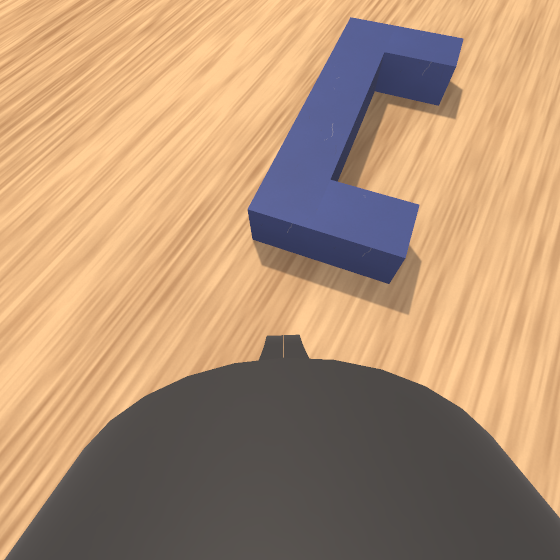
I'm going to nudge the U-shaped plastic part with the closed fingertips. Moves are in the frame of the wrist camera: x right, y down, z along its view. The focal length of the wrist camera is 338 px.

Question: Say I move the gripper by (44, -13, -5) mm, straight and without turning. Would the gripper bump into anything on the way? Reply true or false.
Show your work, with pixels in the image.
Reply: Path of the gripper's tip: (283, 339) to (398, 308)
Height above the table: 16 mm to 26 mm
Nothing is in the way.
Answer: false
